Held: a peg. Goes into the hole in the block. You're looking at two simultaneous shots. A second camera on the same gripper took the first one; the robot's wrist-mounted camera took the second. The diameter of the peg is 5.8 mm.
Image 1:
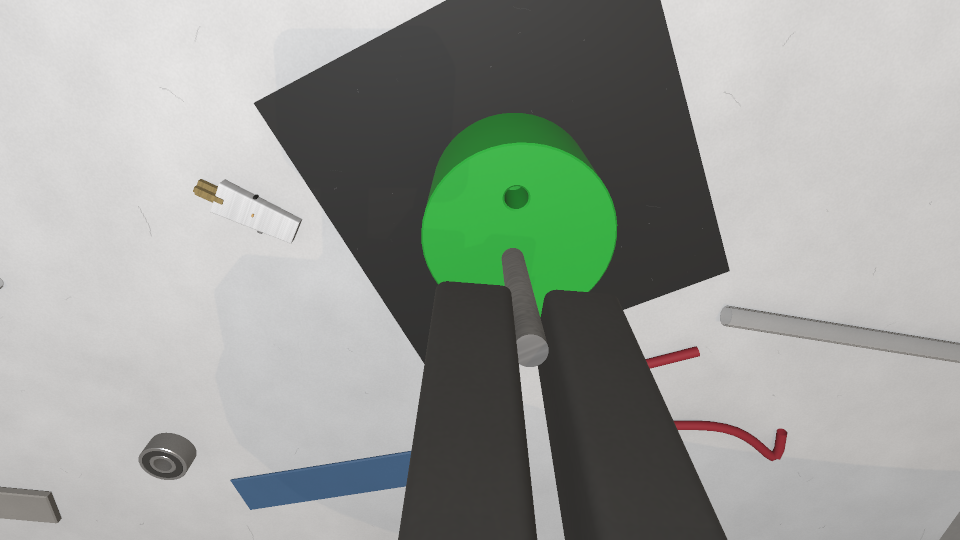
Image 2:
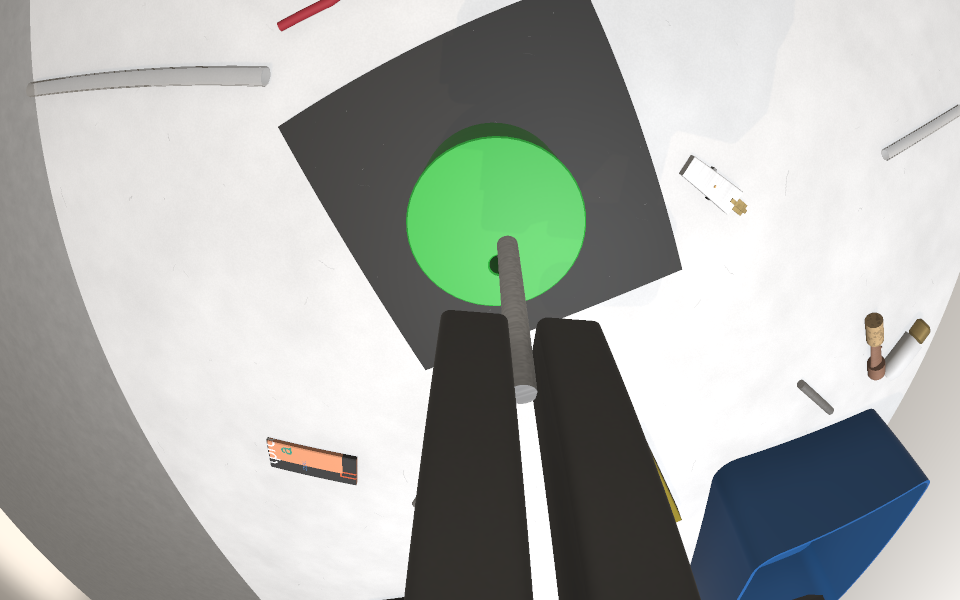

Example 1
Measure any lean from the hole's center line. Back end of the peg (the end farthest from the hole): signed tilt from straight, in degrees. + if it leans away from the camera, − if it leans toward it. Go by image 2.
11°

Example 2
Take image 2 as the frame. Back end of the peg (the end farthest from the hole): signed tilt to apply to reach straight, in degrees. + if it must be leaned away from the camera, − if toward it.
-11°

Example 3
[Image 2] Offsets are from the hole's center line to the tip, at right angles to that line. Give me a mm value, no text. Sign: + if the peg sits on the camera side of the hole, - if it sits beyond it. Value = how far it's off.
11.4

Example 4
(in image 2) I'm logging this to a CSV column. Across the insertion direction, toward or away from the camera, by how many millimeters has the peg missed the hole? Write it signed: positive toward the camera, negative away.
11.4

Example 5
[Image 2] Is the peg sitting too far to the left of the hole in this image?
No
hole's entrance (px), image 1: (516, 198)
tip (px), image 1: (512, 258)
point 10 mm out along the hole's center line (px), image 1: (519, 212)
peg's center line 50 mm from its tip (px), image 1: (529, 346)
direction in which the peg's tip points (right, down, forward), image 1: [0.01, -0.31, 0.95]
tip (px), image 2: (507, 244)
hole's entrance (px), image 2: (499, 265)
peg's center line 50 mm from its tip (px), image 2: (521, 388)
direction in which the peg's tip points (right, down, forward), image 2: [-0.01, -0.64, 0.77]
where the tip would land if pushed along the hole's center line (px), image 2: (505, 229)
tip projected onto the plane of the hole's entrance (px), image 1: (510, 238)

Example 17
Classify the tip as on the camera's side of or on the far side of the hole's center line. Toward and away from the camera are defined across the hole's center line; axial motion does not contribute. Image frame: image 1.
far side

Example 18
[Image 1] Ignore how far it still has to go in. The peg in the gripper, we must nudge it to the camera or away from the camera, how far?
To the camera, 11.3 mm.
